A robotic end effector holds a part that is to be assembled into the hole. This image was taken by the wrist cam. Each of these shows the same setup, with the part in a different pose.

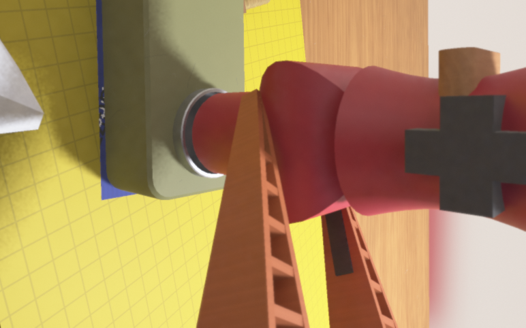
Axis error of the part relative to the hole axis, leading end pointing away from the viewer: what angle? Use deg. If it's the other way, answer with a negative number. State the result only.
0
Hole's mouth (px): (216, 133)
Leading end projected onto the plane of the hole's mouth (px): (216, 133)
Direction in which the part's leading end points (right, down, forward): [-0.67, -0.02, 0.74]

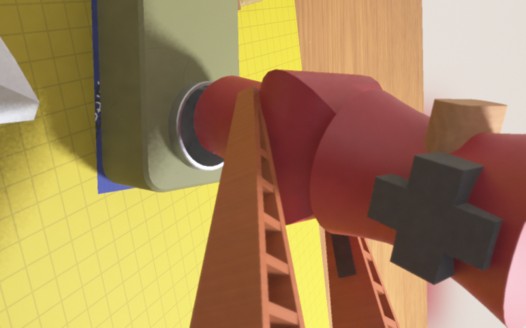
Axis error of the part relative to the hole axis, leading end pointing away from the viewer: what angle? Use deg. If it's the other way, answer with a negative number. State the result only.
+6
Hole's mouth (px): (211, 125)
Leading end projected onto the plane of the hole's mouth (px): (216, 114)
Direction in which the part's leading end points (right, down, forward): [-0.57, -0.24, 0.78]

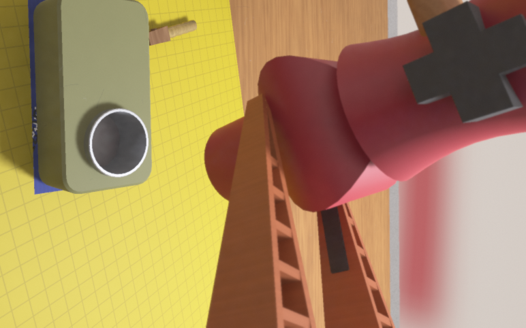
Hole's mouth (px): (120, 142)
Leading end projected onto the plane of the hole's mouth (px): (127, 152)
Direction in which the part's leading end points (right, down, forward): [-0.64, 0.33, 0.69]

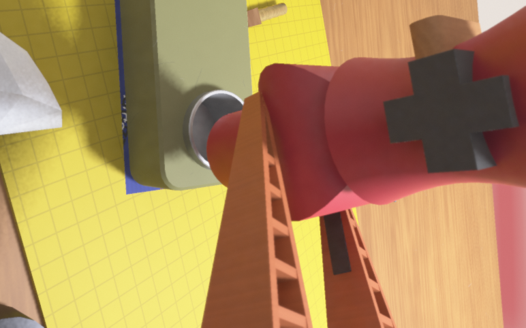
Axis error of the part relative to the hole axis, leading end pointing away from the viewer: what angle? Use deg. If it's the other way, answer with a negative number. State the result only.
0
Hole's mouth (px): (223, 130)
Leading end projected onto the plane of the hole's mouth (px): (214, 152)
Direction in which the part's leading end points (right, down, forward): [-0.56, 0.16, 0.81]

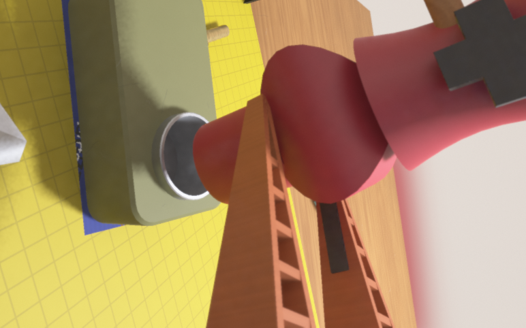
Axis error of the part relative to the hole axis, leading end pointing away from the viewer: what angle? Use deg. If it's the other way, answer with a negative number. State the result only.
-10
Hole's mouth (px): (193, 155)
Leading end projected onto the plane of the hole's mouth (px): (188, 166)
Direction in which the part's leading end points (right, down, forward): [-0.78, 0.35, 0.52]

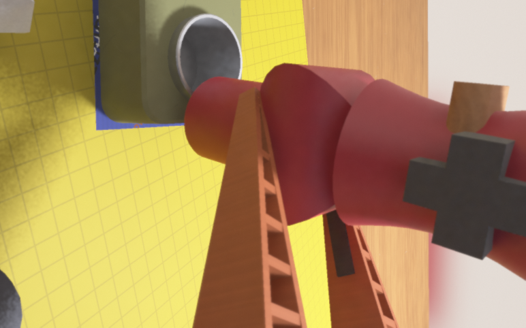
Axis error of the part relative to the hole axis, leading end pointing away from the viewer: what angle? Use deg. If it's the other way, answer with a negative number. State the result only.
-3
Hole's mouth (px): (212, 59)
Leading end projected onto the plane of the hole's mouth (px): (207, 117)
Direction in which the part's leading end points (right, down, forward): [-0.70, -0.18, 0.69]
